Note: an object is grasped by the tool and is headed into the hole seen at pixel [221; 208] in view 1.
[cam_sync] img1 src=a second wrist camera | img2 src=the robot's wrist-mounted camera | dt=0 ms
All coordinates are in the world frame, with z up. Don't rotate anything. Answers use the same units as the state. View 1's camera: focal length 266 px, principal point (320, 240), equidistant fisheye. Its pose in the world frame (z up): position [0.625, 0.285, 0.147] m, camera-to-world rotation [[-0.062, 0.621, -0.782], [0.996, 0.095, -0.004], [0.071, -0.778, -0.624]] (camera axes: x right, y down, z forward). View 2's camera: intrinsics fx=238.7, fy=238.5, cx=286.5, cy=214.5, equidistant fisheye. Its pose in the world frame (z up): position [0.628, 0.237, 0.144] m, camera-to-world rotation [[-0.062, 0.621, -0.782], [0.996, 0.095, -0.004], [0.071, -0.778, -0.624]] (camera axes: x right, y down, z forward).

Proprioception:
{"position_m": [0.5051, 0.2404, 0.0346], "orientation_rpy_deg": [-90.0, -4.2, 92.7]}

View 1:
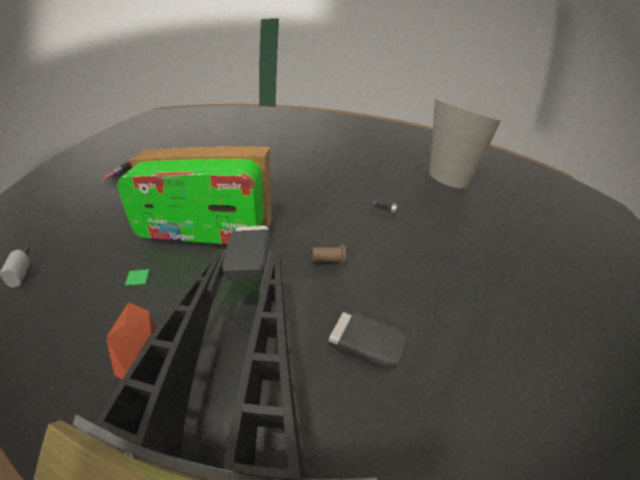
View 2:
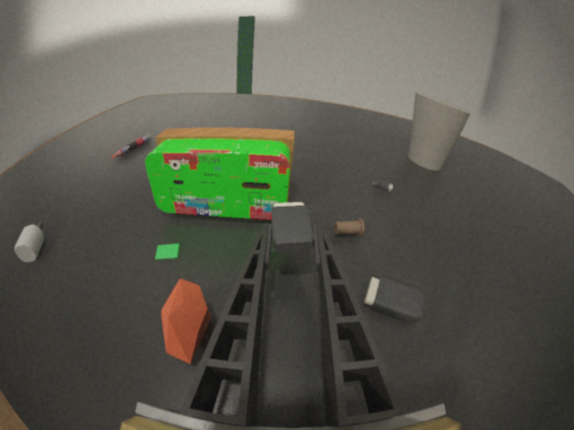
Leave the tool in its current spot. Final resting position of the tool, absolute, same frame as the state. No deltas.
[0.5051, 0.2404, 0.0346]

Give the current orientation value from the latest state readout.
[-90.0, -4.2, 92.7]

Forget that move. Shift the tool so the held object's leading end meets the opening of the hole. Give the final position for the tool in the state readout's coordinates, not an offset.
[0.4902, 0.2128, 0.0409]
